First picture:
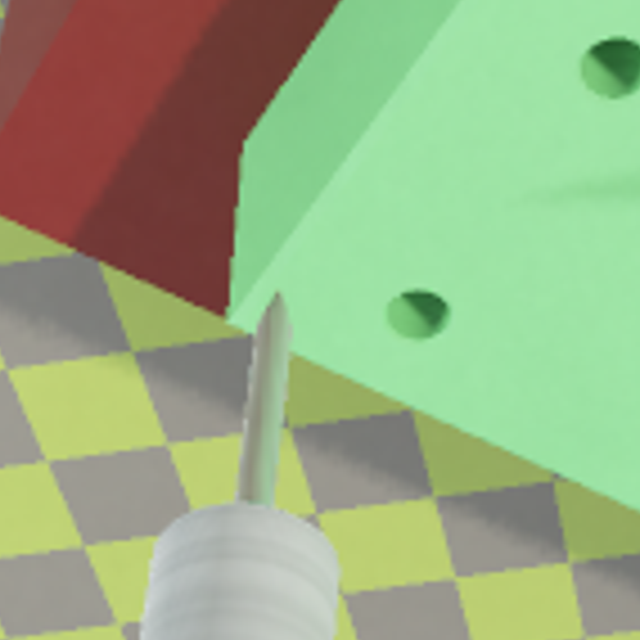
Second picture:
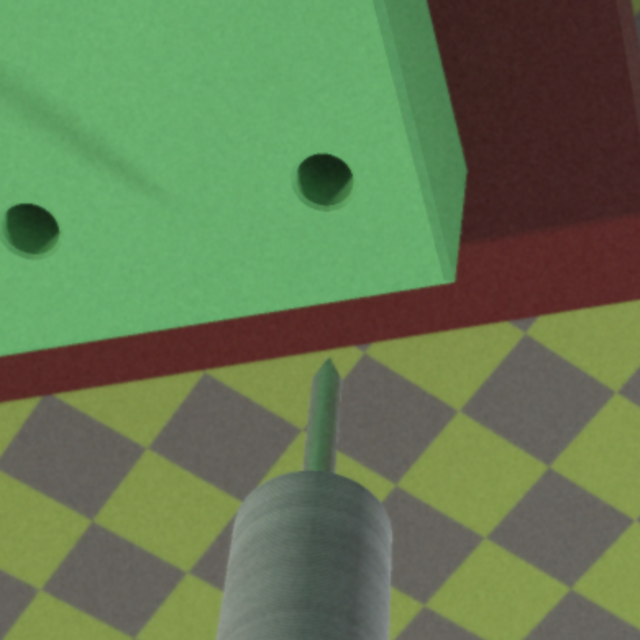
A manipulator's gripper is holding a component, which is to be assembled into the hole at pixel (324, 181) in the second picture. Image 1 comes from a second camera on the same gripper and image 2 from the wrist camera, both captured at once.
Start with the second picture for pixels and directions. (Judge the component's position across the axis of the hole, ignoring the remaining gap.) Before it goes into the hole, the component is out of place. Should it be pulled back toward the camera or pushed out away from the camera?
Pulled back
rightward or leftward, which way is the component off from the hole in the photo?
rightward
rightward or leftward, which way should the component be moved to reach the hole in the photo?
leftward
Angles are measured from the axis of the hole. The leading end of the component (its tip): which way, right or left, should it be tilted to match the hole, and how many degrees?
Right, 3°
